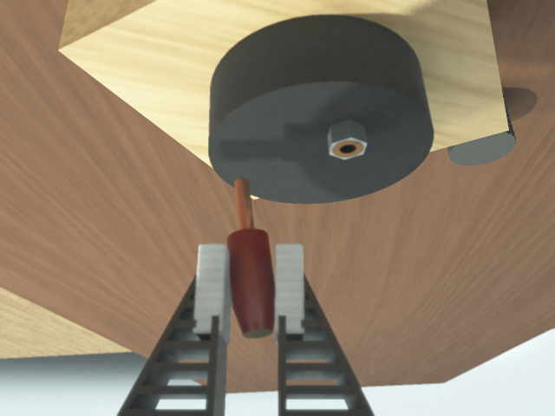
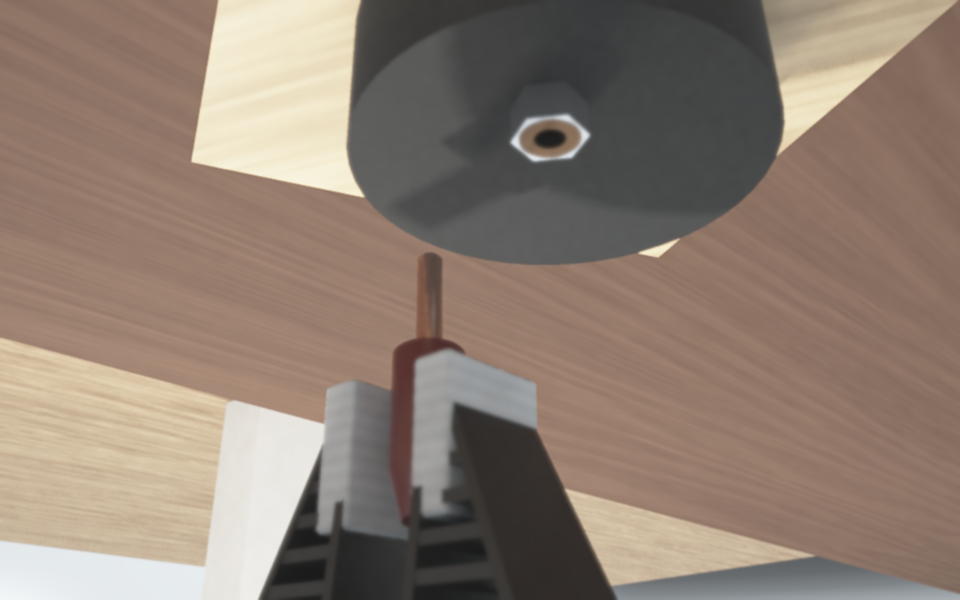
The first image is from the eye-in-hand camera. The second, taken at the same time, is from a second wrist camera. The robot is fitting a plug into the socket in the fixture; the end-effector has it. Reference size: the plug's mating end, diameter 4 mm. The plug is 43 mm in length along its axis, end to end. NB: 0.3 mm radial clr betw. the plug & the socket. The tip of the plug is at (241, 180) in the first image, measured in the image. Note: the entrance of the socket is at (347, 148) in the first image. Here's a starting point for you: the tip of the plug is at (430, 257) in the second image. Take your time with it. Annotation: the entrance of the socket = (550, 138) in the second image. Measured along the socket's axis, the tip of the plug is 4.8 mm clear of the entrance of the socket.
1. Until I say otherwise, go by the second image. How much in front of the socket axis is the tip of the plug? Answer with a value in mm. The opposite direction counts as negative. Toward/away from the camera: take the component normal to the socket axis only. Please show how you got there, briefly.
The second image: tip at (430, 257), socket at (550, 138)
The first image: tip at (241, 180), socket at (347, 148)
Let g be the gap along the axis, d the offset away from the second image's camera, and s the offset to the right in the second image
s ≈ -17.8 mm
In the second image it looks 17.2 mm out along the axis: 0.8 g + 0.6 d + 0.06 s = 17.2
In the first image it looks -29.7 mm across the axis (right is positive): -0.77 d + 0.63 s = -29.7
Solving: g = 4.8 mm, d = 24.0 mm
=> -24.0

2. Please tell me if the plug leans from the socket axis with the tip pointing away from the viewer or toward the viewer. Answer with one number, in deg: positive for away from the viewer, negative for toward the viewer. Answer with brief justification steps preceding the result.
If it were straight, the plug would be seen about 60° from end-on
It's seen about 54° from end-on
Its tail end leans 60 - 54 = 6° toward the viewer, so its tip points away from the viewer
=> +6

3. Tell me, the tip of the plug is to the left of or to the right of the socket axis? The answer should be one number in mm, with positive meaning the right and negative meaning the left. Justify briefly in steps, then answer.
Tip at (430, 257), socket at (550, 138)
Gap along the axis ≈ 4.8 mm
Pushed straight in, it lands at (430, 231)
Its miss has a component of 119.8 px to the left
Scale that way ≈ 6.73 px/mm
Offset = 119.8 / 6.73 = 17.8 mm
=> -17.8
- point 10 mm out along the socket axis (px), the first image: (351, 181)
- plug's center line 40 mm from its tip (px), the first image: (256, 321)
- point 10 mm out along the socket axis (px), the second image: (553, 200)
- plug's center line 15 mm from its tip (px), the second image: (429, 338)
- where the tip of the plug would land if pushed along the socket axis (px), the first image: (241, 165)

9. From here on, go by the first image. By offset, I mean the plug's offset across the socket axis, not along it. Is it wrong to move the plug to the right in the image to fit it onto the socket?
No

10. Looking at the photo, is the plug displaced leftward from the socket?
Yes

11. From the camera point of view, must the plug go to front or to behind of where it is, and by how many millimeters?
To front, 5.1 mm

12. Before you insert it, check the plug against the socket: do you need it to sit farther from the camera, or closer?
Closer
